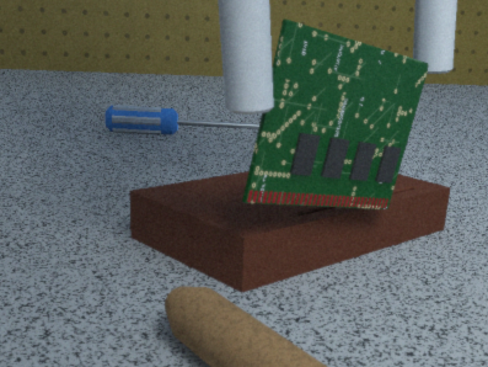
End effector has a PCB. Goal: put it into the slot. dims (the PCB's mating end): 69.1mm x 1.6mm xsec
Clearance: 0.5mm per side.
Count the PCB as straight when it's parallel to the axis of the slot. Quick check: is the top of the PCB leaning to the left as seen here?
No.
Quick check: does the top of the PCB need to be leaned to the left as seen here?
Yes.
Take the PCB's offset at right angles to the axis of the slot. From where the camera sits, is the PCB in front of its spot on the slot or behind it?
in front
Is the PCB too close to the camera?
Yes.
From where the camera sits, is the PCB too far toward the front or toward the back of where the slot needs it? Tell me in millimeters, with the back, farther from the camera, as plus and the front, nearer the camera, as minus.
-39.8 mm
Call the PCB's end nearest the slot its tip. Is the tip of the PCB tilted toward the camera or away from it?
toward
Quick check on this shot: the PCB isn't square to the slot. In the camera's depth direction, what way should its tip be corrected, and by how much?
Away from the camera, 6°
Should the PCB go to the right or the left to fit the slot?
It should go to the right.
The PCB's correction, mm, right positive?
13.4 mm
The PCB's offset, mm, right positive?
-13.4 mm
